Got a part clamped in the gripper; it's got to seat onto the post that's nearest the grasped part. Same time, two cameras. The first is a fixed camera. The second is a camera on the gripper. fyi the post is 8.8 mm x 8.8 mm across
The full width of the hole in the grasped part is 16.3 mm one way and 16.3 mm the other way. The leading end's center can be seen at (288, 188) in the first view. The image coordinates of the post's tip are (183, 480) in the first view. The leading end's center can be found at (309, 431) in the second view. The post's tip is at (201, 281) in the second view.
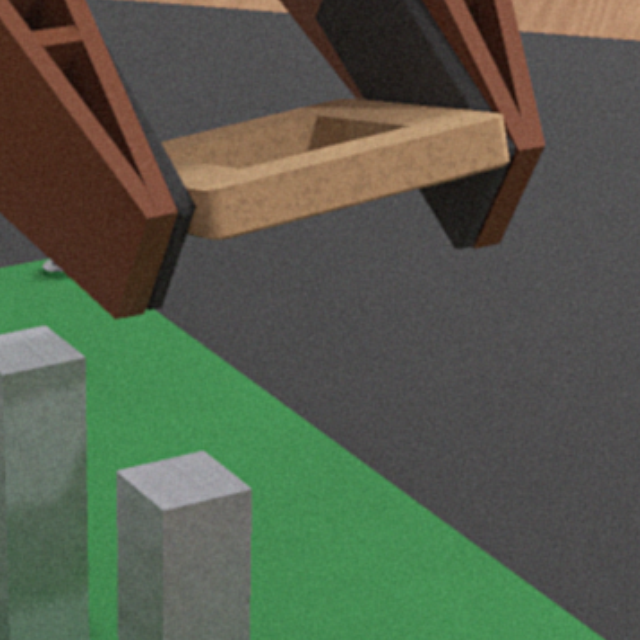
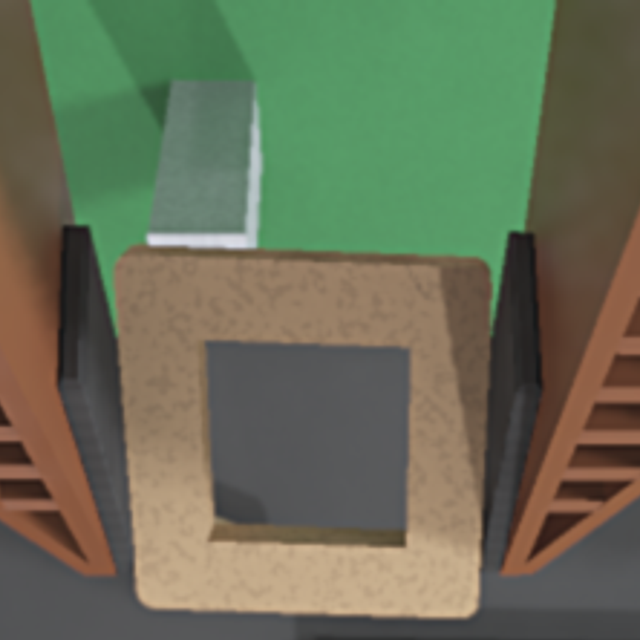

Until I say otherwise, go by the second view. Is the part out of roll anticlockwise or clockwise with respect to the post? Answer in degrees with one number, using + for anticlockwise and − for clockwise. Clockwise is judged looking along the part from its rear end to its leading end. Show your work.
Across its leading end, its midline runs from (134, 425) to (483, 437)
Matched to the post, that would run from (135, 428) to (483, 434)
So it's rolled about 1° clockwise
Final answer: -1
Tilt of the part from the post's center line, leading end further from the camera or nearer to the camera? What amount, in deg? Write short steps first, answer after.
If it were straight, the part would be seen about 32° from end-on
It's seen about 18° from end-on
Its rear end leans 32 - 18 = 14° nearer to the camera, so its leading end points further from the camera
Final answer: further, 14 deg
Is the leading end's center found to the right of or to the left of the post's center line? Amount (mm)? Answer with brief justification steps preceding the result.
Leading end at (309, 431), post at (201, 281)
Gap along the axis ≈ 25.5 mm
Pushed straight on, it lands at (309, 282)
Its miss has a component of 108.7 px to the right
Scale that way ≈ 10.94 px/mm
Offset = 108.7 / 10.94 = 9.9 mm
Final answer: right, 9.9 mm
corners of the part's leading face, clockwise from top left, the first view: (72, 212), (349, 142), (515, 163), (217, 242)
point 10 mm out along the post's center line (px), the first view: (184, 376)
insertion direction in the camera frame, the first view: [-0.01, 0.90, 0.44]
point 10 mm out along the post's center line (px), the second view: (195, 335)
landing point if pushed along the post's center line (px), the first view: (282, 457)
